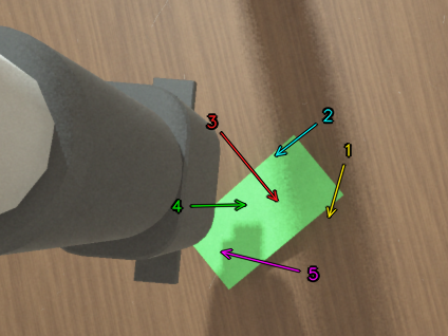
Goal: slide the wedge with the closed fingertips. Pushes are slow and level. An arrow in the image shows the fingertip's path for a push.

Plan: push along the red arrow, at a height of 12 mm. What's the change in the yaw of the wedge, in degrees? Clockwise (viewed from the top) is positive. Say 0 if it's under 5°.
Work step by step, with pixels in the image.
The push goes from (221, 133) to (276, 200).
In the image, it goes mostly down.
The center of mass is at (276, 201).
The push's line passes through the center of mass.
Pushing down, through the center of mass, slides it with almost no turn.
Answer: 0
